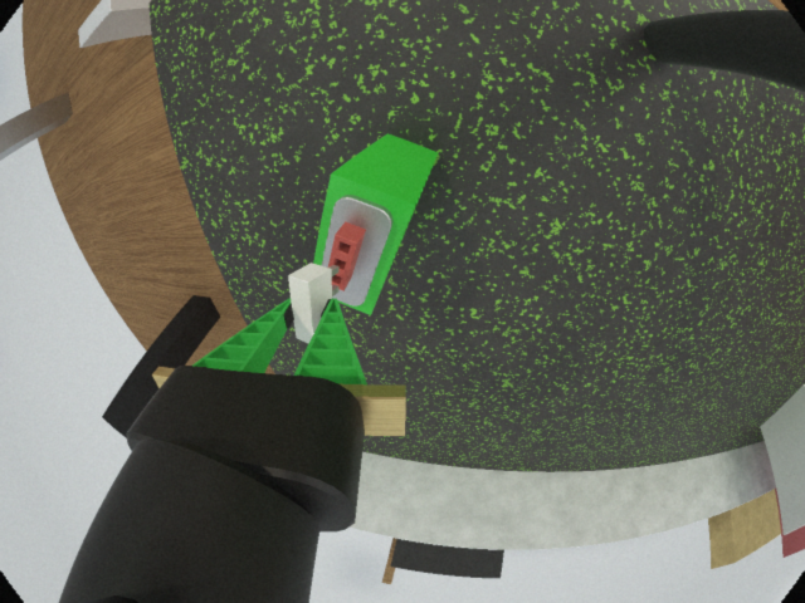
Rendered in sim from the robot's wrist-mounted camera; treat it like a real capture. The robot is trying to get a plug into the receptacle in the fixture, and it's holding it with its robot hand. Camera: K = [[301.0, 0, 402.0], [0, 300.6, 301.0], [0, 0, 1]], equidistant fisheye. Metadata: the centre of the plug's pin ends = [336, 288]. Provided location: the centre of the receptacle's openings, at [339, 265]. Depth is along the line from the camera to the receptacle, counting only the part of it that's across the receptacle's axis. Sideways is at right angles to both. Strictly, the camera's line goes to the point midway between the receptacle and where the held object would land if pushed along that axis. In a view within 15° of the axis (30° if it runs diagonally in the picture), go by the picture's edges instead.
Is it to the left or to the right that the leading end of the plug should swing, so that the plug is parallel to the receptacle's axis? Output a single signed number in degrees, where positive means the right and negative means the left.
-18
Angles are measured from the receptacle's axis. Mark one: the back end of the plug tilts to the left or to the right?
left
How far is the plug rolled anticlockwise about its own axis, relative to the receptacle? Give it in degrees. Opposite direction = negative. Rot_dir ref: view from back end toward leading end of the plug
18
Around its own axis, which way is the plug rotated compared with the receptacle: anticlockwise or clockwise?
Anticlockwise
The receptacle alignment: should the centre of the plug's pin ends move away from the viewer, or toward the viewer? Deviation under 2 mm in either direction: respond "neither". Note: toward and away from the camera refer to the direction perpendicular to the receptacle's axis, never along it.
Toward
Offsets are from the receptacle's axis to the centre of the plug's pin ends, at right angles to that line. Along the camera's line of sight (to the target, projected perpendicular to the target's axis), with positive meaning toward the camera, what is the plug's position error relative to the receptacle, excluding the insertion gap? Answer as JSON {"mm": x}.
{"mm": -7.7}
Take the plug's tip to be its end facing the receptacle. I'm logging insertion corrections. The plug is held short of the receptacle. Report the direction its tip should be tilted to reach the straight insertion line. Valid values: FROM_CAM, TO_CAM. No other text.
TO_CAM
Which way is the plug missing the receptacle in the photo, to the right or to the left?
It's missing it to the right.
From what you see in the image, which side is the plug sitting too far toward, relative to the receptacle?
The right
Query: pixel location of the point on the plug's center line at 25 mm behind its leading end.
[307, 308]
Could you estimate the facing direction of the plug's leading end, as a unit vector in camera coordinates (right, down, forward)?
[0.42, -0.43, 0.80]
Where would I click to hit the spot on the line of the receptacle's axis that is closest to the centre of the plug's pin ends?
[333, 274]
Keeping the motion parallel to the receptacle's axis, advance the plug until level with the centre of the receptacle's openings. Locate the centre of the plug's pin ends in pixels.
[342, 278]
